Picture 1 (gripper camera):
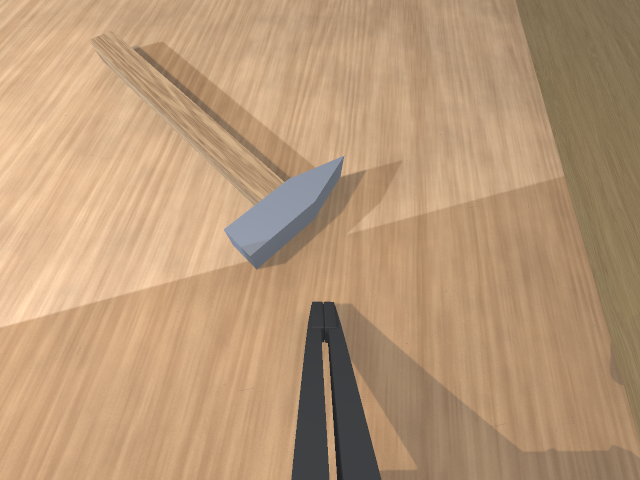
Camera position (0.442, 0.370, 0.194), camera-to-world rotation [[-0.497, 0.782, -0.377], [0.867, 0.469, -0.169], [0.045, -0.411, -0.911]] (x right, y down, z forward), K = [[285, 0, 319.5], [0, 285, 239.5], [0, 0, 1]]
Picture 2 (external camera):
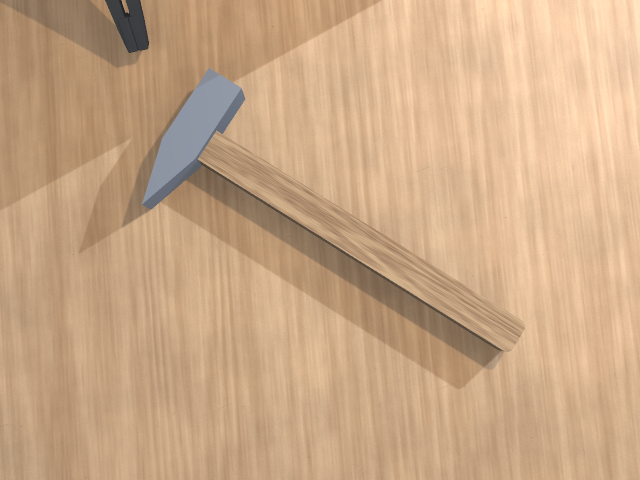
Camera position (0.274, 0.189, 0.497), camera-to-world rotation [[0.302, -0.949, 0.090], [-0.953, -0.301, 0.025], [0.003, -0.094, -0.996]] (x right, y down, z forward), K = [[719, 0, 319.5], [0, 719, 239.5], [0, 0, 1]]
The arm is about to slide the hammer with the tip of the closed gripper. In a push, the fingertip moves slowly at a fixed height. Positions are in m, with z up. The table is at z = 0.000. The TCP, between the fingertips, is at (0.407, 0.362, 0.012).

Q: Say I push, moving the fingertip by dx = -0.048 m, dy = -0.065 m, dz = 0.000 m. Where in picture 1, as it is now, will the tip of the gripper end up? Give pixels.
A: (277, 206)

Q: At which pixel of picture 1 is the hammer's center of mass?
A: (268, 197)

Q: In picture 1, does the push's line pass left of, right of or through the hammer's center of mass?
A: Through it

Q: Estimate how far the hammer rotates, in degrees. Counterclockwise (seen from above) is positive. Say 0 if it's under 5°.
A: 0
